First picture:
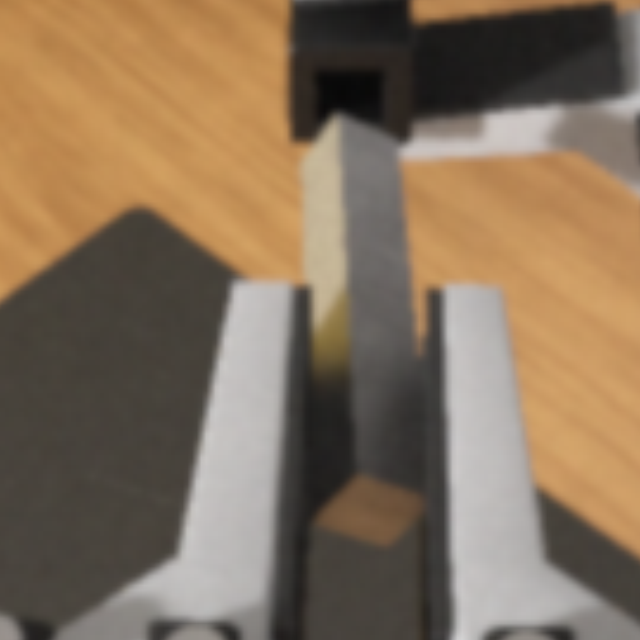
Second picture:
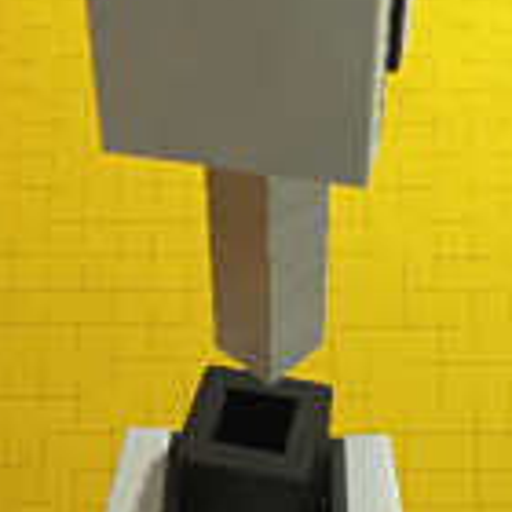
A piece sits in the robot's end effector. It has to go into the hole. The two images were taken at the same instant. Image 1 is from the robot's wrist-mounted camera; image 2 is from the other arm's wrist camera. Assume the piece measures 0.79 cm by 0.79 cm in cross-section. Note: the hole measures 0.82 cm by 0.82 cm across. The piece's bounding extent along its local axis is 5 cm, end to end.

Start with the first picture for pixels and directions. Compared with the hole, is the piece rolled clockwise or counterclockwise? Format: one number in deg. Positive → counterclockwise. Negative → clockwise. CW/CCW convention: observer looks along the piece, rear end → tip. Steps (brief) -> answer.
Across its tip, its midline runs from (319, 138) to (380, 164)
Matched to the hole, that would run from (314, 152) to (385, 150)
So it's rolled about 31° clockwise
Final answer: -31
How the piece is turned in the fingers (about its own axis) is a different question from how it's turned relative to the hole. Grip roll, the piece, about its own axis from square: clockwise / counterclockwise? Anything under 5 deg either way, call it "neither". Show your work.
Across its tip, its midline runs from (319, 138) to (380, 164)
Square in the fingers, that would run from (314, 152) to (385, 150)
So it's rolled about 31° clockwise
Final answer: clockwise
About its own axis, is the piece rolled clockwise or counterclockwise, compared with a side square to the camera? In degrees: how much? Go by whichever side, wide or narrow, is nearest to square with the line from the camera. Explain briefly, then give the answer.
Across its tip, its midline runs from (319, 138) to (380, 164)
Square to the camera, that would run from (314, 153) to (385, 149)
So it's rolled about 34° clockwise
Final answer: clockwise, 34 deg
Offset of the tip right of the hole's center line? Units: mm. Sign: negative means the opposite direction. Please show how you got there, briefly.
Tip at (349, 151), hole at (350, 98)
Gap along the axis ≈ 11.9 mm
Pushed straight in, it lands at (350, 88)
Its miss has a component of 0.3 px left
Scale that way ≈ 8.42 px/mm
Offset = 0.3 / 8.42 = 0.0 mm
Final answer: 0.0
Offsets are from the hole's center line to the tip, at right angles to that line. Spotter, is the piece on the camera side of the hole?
Yes
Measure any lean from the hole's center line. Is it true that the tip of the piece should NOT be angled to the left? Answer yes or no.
yes
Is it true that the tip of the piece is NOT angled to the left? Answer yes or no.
no
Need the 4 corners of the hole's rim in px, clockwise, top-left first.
(315, 70), (385, 70), (384, 125), (316, 125)
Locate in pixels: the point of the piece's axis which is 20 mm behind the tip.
(357, 275)
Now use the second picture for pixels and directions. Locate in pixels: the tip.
(269, 345)
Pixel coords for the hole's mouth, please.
(254, 419)
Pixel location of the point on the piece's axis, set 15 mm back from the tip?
(268, 236)
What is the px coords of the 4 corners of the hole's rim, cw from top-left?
(228, 386), (298, 399), (282, 453), (209, 439)
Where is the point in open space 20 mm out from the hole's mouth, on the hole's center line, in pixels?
(254, 283)
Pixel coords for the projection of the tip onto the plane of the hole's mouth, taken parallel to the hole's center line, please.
(268, 421)
